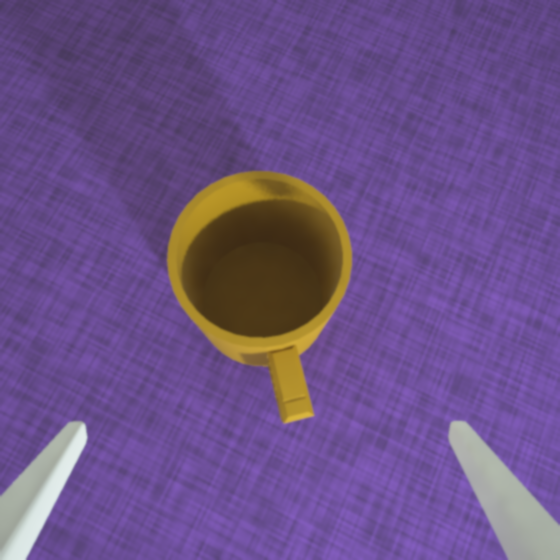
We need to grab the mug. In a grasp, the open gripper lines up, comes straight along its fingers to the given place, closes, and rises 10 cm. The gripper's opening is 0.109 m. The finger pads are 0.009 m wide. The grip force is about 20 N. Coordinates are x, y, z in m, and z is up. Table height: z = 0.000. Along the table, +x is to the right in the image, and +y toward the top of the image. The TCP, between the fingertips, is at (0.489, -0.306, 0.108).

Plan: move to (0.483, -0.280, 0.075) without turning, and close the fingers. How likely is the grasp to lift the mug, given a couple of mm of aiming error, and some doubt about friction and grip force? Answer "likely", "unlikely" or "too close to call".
unlikely
